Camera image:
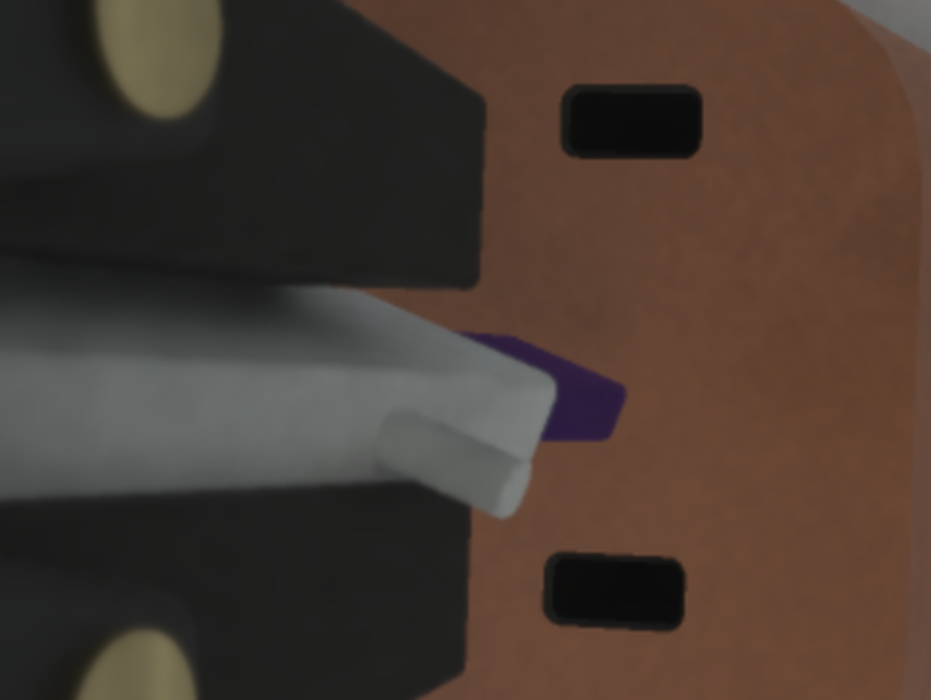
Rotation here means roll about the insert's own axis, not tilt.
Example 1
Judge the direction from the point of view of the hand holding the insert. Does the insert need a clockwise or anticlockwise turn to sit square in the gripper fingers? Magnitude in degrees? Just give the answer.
20 degrees anticlockwise
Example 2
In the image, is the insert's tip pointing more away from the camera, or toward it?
Away
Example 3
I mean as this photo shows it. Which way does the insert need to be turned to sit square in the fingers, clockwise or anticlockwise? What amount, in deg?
20 degrees anticlockwise
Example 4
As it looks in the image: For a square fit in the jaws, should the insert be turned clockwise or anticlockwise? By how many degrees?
20 degrees anticlockwise
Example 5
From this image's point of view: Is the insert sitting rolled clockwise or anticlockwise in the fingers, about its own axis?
Clockwise
